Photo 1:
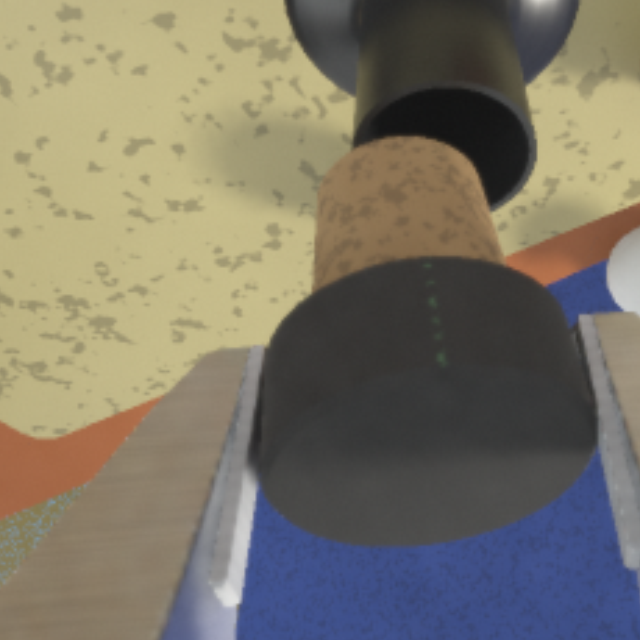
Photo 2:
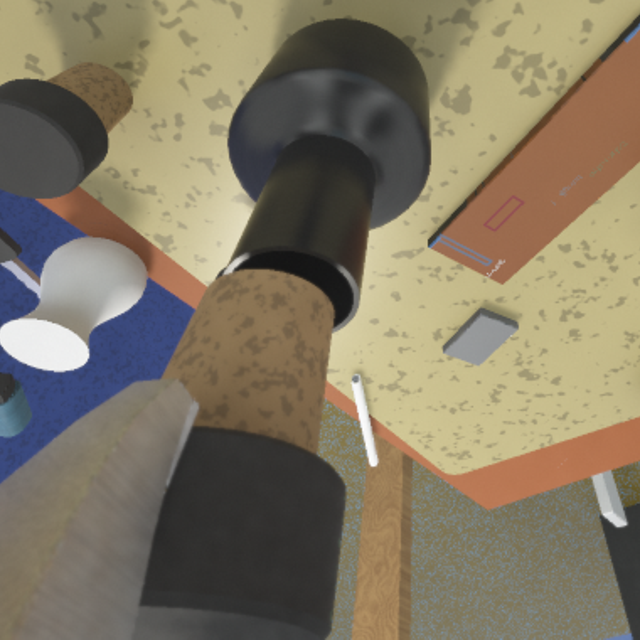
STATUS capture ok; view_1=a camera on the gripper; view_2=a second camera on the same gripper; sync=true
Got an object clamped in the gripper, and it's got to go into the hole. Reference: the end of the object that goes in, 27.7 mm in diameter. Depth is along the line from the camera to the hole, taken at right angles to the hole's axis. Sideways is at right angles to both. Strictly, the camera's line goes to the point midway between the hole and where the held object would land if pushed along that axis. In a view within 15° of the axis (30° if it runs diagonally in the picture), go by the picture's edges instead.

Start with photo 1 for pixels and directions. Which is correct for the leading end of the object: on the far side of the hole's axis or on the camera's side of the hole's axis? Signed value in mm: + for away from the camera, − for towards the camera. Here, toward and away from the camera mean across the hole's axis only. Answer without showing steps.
0.5
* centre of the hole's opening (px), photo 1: x=444, y=157
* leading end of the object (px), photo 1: x=400, y=200
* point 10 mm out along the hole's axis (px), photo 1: x=447, y=198
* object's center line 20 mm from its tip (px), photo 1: x=413, y=300
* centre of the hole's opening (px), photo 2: x=291, y=296
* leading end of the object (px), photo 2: x=269, y=310
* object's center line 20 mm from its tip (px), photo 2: x=236, y=418
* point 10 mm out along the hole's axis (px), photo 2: x=279, y=335
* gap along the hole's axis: 9.5 mm
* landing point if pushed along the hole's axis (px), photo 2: x=281, y=273
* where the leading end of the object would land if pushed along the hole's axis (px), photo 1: x=400, y=161
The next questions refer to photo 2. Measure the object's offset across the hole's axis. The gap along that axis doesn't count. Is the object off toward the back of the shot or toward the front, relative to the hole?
Toward the front
